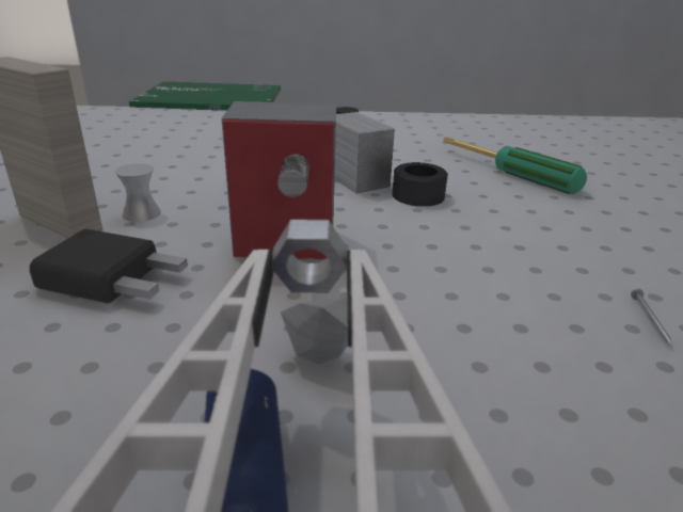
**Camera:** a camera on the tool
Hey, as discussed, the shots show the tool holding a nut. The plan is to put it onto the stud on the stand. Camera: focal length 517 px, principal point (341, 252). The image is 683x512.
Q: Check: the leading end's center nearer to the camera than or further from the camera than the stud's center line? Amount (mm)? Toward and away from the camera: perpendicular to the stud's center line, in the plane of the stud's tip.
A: nearer, 4.9 mm
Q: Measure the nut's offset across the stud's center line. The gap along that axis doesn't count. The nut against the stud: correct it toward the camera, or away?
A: away
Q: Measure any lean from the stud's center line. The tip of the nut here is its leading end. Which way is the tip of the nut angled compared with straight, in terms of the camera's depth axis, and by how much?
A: Toward the camera, 6°
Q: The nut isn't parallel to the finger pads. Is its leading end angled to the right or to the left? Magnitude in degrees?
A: right, 1°
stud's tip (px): (292, 184)
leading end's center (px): (310, 246)
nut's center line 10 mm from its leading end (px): (308, 266)
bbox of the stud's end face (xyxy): [278, 170, 306, 197]
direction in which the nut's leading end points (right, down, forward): [0.01, -0.57, 0.82]
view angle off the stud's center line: 22°
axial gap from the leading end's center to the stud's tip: 59.0 mm
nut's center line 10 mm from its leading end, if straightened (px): (309, 263)
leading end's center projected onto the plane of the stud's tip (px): (318, 177)
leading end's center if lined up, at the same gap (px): (276, 255)
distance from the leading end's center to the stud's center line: 11.0 mm
